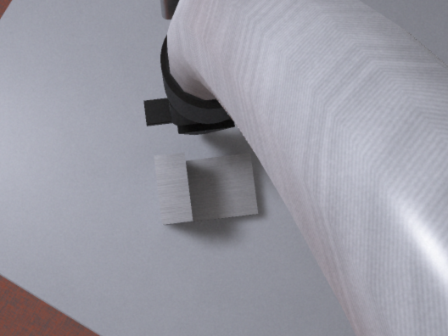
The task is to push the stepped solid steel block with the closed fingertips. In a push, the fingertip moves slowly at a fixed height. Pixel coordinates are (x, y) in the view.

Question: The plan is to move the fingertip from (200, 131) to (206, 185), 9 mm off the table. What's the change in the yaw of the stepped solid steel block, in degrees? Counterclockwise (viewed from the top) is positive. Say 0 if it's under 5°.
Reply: -17
